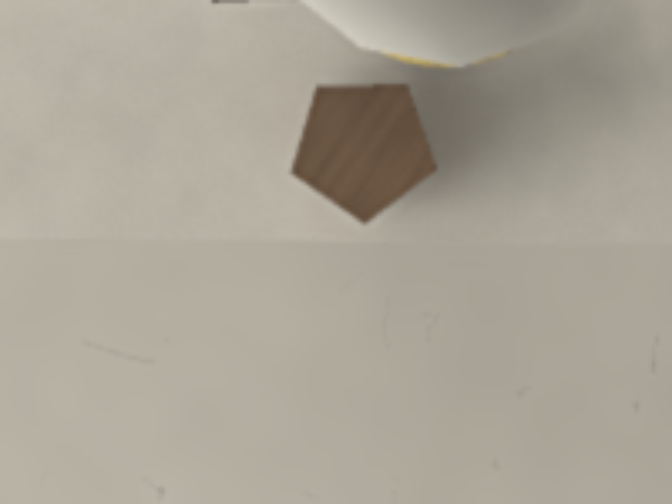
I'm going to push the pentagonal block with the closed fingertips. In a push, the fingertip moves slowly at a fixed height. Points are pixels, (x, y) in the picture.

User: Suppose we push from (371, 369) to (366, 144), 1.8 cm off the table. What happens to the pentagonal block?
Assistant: It slides along with almost no turn.
